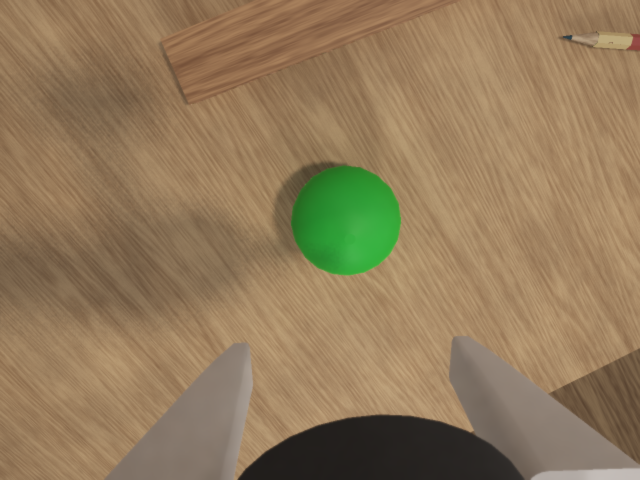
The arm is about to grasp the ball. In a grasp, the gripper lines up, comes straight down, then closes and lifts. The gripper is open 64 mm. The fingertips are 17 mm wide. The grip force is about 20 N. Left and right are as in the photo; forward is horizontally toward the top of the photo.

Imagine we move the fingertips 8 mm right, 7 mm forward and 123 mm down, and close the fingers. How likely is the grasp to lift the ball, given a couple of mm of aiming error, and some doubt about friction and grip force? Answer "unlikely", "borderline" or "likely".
borderline
